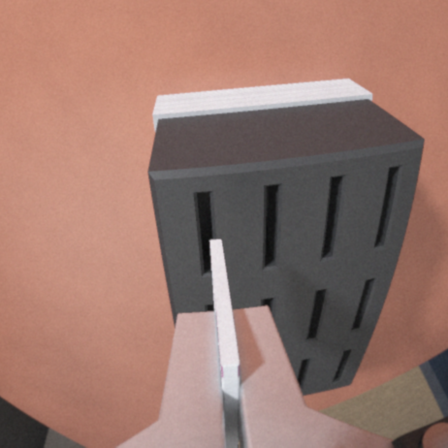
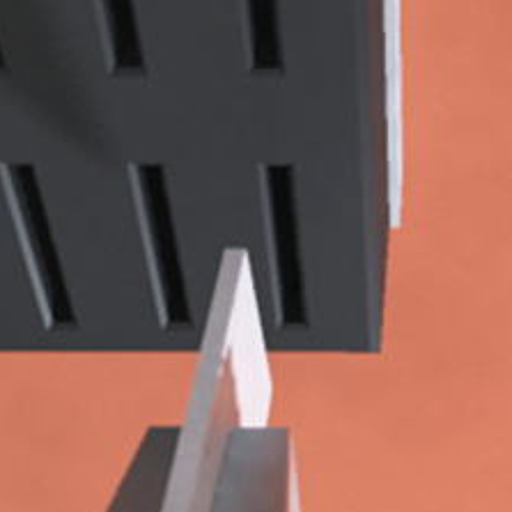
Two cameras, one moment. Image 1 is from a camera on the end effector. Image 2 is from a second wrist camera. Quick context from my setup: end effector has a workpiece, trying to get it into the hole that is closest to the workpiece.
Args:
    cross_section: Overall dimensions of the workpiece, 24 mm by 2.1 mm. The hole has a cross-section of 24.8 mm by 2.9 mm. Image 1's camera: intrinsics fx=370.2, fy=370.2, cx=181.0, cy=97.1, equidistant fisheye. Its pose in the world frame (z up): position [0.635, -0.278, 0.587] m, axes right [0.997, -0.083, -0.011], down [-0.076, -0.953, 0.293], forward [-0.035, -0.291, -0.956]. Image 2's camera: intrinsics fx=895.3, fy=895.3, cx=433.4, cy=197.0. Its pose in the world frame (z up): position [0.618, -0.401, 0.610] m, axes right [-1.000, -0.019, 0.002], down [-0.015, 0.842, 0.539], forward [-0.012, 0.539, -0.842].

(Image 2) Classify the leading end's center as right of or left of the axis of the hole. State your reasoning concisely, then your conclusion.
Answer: Leading end at (250, 322), hole at (284, 251)
Gap along the axis ≈ 15.5 mm
Pushed straight in, it lands at (271, 242)
Its miss has a component of 15.2 px left
Scale that way ≈ 8.01 px/mm
Offset = 15.2 / 8.01 = 1.9 mm
=> left

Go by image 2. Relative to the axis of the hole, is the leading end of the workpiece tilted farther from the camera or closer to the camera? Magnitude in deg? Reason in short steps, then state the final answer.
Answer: Leading end at (250, 322)
10 mm back along its center line: (235, 398)
If it were straight, that would be at (233, 387)
The difference has a component of 11.6 px farther from the camera
At about 6.98 px/mm, that's 11.6 / 6.98 = 1.7 mm
Its rear end leans asin(1.7 / 10) = 10° that way, so its leading end points closer to the camera
=> closer, 10°

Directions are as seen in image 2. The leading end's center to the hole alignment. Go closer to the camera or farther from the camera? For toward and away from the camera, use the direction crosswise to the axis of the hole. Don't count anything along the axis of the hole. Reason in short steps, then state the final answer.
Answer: Image 2: leading end at (250, 322), hole at (284, 251)
Image 1: leading end at (218, 288), hole at (207, 238)
Let g be the gap along the axis, d the offset away from image 2's camera, and s the offset to the right in image 2
s ≈ -1.9 mm
In image 2 it looks 8.5 mm out along the axis: 0.6 g + 0.8 d + 0.01 s = 8.5
In image 1 it looks 10.9 mm out along the axis: 0.63 g - 0.75 d - 0.21 s = 10.9
Solving: g = 15.5 mm, d = -1.0 mm
=> farther
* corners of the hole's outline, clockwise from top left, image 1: (196, 194), (210, 193), (215, 274), (204, 275)
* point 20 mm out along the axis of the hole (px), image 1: (211, 300)
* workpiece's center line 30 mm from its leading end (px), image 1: (230, 406)
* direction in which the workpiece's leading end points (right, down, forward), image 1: [0.03, -0.12, 0.99]
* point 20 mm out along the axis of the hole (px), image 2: (259, 361)
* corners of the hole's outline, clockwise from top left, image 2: (263, 167), (288, 167), (303, 326), (281, 326)
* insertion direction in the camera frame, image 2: [0.00, -0.54, 0.84]
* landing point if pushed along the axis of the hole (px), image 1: (213, 242)
